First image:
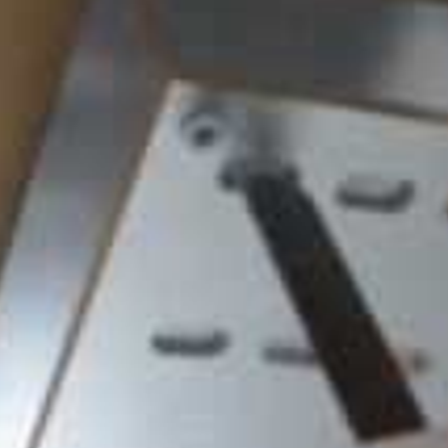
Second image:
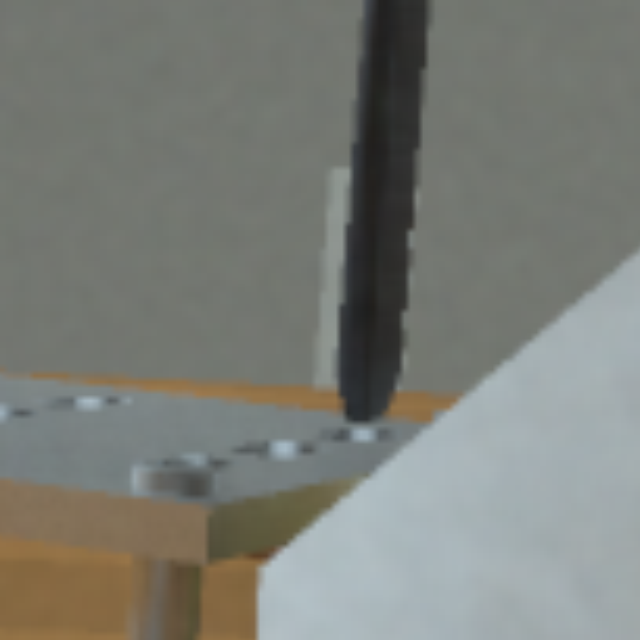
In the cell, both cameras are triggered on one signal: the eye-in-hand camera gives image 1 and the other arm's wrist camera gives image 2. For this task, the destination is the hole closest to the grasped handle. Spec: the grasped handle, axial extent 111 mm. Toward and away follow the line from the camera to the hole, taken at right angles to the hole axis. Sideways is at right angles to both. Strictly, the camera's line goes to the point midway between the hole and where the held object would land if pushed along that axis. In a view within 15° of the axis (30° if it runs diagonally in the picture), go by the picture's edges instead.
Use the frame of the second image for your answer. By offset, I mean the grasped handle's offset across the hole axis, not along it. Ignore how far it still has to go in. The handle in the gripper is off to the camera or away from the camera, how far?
To the camera, 1 mm.
